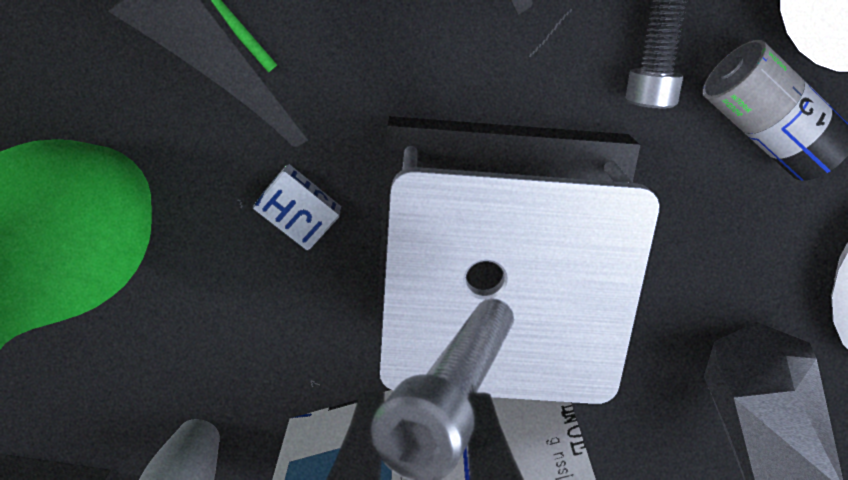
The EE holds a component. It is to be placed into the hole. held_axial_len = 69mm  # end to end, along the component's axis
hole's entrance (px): (485, 279)
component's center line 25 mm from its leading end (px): (472, 351)
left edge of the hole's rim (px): (466, 283)
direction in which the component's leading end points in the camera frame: [0.32, -0.25, 0.91]
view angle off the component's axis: 25 deg
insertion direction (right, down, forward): [0.00, -0.39, 0.92]
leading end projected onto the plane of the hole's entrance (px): (485, 266)
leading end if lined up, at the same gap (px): (494, 331)
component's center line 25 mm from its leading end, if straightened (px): (503, 366)
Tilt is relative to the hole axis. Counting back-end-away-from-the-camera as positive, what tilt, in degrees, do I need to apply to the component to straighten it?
12 degrees
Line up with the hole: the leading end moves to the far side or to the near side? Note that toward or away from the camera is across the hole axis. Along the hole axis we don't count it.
far side
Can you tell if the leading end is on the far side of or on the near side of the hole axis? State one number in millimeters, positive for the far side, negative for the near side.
-4.9
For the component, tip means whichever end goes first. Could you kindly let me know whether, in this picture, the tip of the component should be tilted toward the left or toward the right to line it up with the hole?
The tip should be tilted toward the left.
